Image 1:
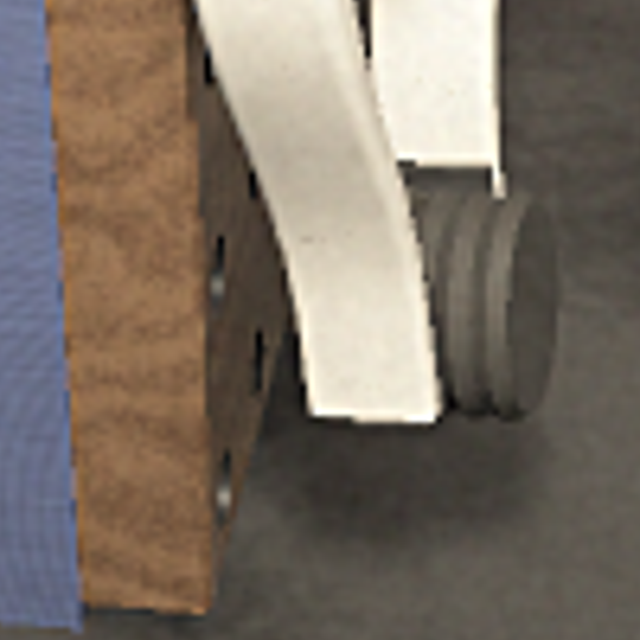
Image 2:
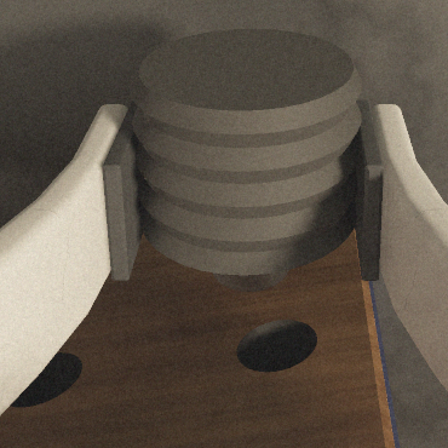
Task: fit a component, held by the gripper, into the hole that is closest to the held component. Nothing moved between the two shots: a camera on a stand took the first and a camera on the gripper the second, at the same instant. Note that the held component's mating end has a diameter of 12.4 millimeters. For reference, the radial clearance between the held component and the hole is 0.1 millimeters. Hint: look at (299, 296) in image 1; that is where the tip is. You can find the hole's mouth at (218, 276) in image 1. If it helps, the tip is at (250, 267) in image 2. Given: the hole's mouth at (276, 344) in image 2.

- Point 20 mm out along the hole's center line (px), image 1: (356, 284)
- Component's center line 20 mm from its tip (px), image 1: (433, 302)
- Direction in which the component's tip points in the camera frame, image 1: [-0.88, -0.02, 0.47]
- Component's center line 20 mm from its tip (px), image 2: (248, 153)
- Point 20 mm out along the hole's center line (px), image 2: (254, 227)
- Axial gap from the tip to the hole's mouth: 11 mm
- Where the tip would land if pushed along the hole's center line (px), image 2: (263, 331)
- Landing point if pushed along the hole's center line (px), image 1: (221, 292)

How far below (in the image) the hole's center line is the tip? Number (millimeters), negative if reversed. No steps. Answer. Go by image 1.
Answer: 2

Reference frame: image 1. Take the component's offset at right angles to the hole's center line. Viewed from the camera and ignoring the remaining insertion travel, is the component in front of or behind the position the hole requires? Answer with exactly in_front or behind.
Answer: behind

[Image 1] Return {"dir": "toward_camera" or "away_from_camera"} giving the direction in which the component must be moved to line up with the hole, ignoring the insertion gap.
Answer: {"dir": "toward_camera"}

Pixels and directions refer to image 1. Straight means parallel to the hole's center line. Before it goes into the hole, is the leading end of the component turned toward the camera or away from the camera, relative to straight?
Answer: away

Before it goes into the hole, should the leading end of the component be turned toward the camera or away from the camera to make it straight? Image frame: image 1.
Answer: toward

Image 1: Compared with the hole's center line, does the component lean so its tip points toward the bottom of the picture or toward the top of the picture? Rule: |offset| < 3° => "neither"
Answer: neither
